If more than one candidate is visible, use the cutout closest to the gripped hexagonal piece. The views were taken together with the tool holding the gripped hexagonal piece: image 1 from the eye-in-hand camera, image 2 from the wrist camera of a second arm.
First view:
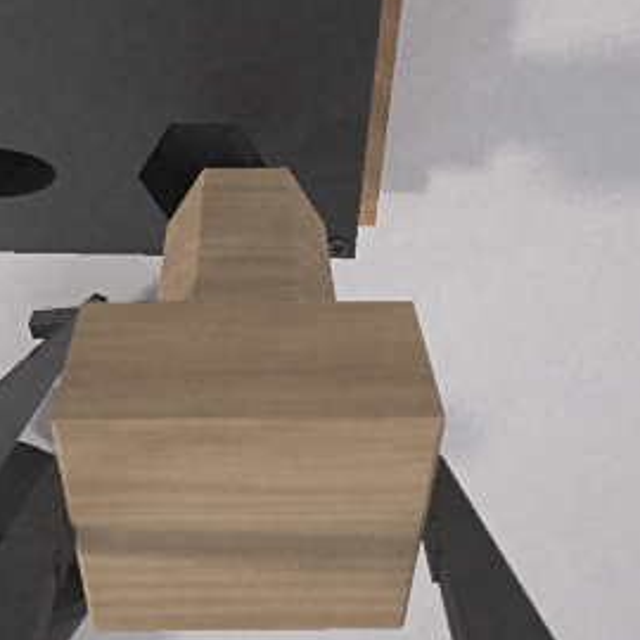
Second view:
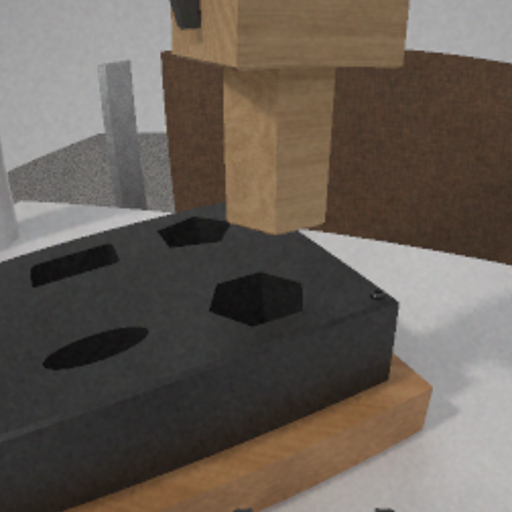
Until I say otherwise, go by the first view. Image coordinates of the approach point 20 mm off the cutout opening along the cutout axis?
[201, 219]
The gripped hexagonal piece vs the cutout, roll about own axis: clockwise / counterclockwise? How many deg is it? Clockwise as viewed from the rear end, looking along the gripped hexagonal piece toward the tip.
Counterclockwise, 1°
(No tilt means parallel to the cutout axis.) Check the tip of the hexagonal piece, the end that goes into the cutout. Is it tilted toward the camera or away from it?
Toward the camera
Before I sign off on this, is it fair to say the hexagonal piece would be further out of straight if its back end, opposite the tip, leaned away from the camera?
Yes
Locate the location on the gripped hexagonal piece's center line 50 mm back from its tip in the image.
[247, 402]
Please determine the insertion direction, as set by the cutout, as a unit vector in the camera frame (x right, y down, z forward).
[0.00, -0.45, 0.89]
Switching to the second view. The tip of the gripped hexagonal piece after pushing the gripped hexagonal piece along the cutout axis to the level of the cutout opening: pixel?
[278, 283]
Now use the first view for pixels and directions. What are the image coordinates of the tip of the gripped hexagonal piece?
[246, 221]
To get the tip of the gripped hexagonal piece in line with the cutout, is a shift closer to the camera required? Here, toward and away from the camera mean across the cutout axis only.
No
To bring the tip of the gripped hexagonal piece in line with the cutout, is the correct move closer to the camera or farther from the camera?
Farther
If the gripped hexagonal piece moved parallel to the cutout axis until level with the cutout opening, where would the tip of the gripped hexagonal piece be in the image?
[246, 164]
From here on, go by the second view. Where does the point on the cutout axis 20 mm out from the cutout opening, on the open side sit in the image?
[253, 243]
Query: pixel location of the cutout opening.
[257, 296]
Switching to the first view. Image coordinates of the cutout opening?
[205, 177]
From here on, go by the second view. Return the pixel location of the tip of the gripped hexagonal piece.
[276, 213]
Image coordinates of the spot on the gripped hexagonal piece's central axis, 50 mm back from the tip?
[280, 60]
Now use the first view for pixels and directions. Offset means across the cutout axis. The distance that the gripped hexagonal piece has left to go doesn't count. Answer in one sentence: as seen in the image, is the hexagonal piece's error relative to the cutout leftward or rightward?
Its error is rightward.
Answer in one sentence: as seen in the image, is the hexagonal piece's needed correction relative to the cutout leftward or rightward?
Its needed correction is leftward.
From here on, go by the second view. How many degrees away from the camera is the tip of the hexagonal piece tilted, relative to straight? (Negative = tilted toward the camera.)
3°
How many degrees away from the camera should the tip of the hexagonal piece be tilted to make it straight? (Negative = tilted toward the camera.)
-3°
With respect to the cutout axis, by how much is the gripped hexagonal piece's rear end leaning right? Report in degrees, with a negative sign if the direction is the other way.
2
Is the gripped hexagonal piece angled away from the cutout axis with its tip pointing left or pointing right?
Left
